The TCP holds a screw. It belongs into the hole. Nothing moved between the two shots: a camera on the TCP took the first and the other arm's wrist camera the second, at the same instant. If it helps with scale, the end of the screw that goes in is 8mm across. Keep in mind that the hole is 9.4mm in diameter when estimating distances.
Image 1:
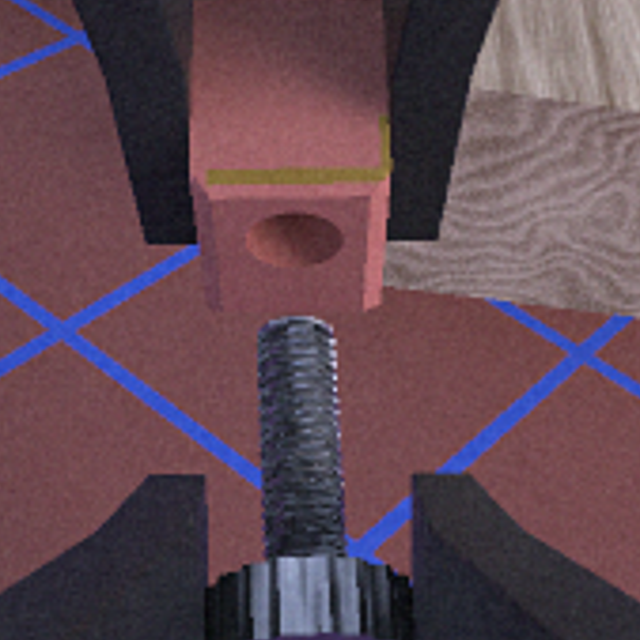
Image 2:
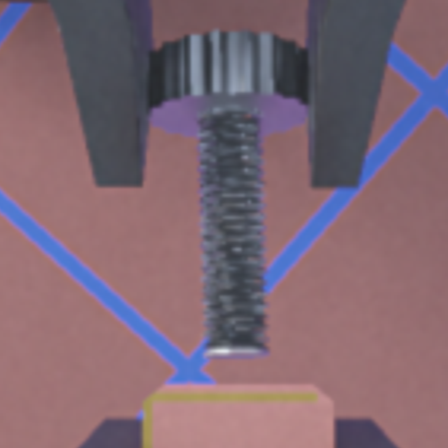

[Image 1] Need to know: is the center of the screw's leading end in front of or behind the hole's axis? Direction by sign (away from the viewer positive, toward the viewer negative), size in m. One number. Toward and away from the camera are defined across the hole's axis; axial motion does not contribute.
0.010

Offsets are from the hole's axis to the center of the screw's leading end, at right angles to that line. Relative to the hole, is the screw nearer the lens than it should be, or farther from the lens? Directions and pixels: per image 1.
Farther

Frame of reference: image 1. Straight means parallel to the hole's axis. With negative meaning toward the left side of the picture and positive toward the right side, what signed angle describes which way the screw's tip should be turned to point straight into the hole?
+1.7°

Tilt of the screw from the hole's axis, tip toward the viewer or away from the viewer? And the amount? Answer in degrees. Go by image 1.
1.5° away

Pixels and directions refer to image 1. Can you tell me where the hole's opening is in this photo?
(294, 240)

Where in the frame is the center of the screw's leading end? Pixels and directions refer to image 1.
(295, 333)

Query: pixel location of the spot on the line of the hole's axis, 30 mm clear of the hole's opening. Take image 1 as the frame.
(298, 531)

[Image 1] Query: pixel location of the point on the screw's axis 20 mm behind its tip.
(303, 515)

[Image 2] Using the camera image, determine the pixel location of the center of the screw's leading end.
(236, 356)

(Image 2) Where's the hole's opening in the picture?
(235, 390)

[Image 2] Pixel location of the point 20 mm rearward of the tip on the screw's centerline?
(231, 183)

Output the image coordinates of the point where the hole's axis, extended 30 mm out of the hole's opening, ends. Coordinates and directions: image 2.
(235, 113)

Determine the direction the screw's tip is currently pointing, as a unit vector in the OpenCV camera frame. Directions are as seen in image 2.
[0.03, 0.99, -0.11]

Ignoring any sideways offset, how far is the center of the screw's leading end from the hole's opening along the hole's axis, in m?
0.005 m

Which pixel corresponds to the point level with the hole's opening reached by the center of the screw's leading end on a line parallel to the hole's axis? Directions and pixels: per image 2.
(236, 397)

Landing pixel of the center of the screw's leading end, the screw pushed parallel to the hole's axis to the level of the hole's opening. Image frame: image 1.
(294, 294)
